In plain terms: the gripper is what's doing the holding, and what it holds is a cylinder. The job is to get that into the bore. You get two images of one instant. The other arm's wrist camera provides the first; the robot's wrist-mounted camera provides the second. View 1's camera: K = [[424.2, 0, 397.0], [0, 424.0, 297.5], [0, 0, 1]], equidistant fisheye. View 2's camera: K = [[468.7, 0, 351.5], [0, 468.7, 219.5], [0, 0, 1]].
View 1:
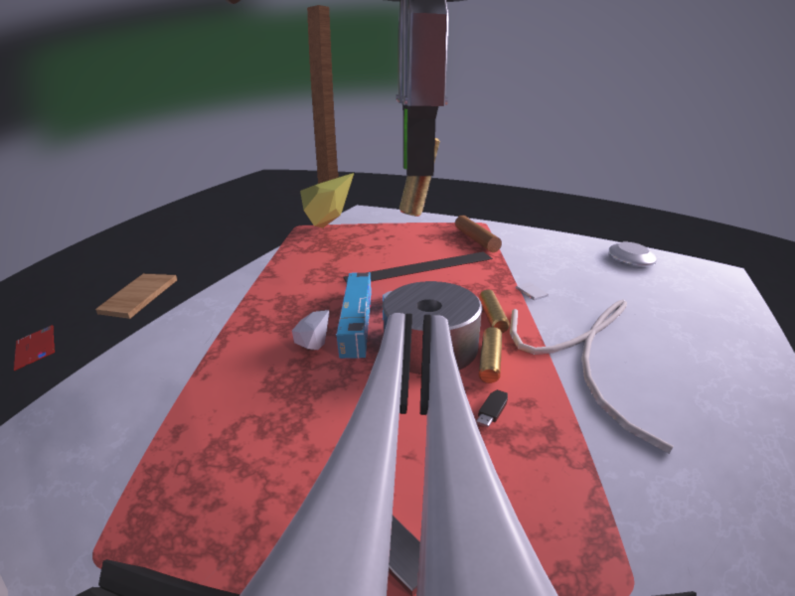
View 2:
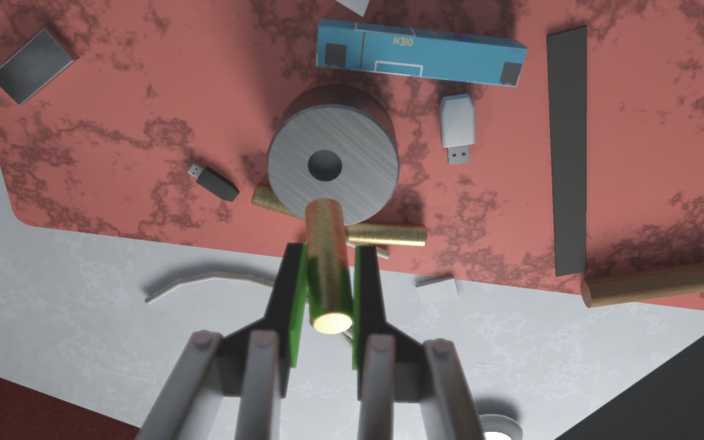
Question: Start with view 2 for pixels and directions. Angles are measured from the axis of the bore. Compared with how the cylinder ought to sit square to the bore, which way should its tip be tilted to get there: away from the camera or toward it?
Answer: Away from the camera

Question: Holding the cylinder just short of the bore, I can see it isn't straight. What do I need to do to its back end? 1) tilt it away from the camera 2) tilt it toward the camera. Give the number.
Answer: 2

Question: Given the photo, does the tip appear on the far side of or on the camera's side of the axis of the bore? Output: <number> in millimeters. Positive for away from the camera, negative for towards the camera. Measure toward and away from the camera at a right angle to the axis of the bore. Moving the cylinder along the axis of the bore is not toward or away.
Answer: -12.3

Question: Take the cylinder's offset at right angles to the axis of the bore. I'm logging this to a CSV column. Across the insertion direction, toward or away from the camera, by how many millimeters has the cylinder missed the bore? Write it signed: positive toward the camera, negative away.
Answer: 12.3

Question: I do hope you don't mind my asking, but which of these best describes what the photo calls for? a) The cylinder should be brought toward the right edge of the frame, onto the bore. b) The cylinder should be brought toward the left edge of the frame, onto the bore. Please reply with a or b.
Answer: b

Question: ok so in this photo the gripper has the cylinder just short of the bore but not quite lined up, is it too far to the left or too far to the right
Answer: too far to the right

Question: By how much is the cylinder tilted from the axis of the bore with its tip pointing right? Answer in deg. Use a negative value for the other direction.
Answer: -9.2

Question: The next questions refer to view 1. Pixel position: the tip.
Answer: [409, 214]

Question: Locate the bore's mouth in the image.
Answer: [429, 305]

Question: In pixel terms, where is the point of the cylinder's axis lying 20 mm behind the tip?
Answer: [417, 182]

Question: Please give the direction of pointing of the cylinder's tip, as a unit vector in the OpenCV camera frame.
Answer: [-0.23, 0.92, 0.33]

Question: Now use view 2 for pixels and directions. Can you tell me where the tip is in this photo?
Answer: [323, 208]

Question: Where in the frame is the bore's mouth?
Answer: [324, 166]

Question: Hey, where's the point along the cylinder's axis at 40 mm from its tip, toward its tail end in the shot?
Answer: [330, 298]

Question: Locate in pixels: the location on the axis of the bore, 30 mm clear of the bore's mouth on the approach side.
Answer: [320, 193]

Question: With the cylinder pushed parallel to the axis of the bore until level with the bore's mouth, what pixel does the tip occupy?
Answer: [332, 144]

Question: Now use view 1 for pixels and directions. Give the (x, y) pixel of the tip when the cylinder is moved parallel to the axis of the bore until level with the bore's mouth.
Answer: [411, 303]
